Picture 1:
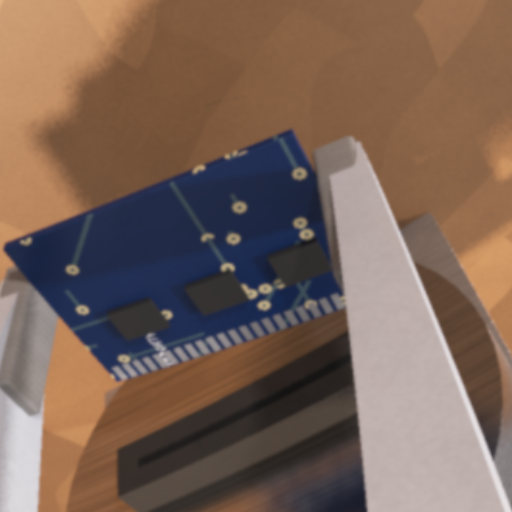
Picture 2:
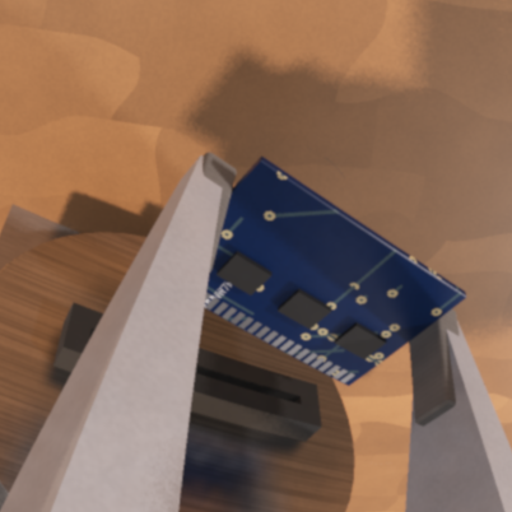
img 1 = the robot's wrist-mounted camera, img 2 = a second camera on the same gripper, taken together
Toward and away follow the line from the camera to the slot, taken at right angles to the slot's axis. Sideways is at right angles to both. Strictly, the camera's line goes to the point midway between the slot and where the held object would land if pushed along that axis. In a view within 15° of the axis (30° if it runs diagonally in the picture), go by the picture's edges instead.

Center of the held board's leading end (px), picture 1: (241, 340)
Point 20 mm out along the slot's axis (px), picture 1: (186, 344)
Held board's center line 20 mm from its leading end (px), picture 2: (318, 280)
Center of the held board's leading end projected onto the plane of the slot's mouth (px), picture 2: (228, 369)
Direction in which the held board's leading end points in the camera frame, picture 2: [-0.63, 0.66, 0.41]
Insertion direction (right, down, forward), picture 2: [-0.54, 0.73, 0.41]
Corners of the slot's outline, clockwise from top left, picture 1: (137, 458), (369, 340), (373, 349), (138, 467)

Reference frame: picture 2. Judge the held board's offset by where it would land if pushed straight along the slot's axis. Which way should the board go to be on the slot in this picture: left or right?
left

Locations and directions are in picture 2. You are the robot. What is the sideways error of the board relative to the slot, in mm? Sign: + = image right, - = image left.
+4 mm

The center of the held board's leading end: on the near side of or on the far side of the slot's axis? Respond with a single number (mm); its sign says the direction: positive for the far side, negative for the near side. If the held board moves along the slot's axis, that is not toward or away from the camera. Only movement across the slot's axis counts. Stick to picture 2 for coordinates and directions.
5

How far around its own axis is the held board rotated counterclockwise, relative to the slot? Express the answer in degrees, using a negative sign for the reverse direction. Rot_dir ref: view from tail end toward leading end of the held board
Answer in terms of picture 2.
-7

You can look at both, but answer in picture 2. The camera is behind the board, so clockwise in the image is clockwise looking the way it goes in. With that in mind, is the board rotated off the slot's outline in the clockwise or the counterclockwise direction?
It's rotated off in the clockwise direction.
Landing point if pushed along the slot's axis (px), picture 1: (279, 382)
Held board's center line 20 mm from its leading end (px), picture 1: (186, 263)
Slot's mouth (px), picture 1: (250, 409)

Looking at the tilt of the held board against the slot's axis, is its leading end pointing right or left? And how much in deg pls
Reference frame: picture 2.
7 deg left

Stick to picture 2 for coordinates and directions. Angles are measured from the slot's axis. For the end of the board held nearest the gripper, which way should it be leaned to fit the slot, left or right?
left
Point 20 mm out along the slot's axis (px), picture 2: (245, 314)
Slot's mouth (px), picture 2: (200, 370)
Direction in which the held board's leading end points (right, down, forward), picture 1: [0.46, 0.77, 0.45]
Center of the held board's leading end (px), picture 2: (257, 335)
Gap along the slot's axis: 13 mm
